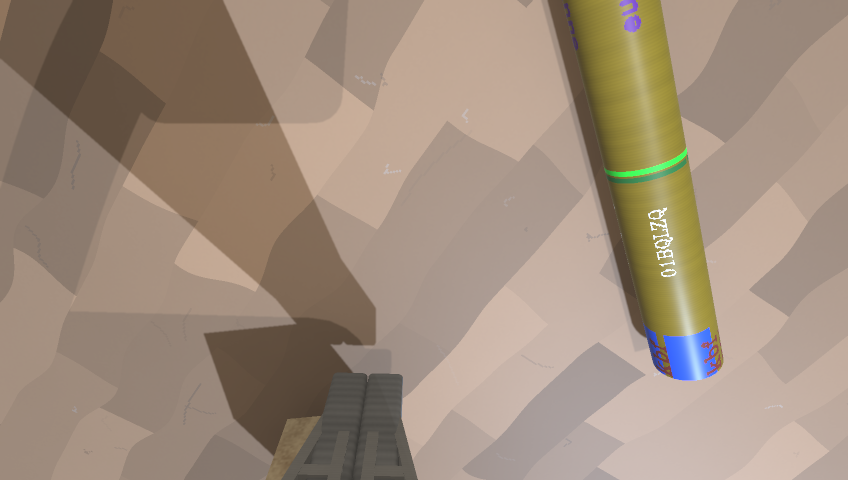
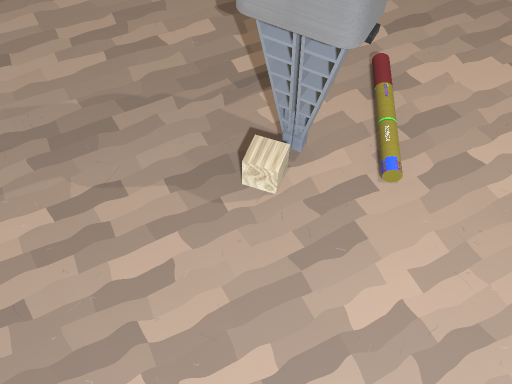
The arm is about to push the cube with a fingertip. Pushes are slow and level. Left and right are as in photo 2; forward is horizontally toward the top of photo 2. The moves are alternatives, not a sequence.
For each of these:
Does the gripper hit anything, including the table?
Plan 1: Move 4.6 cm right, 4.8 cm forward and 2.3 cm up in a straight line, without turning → No.
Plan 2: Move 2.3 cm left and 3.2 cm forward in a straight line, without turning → No.
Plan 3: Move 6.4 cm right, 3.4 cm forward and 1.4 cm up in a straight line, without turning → No.
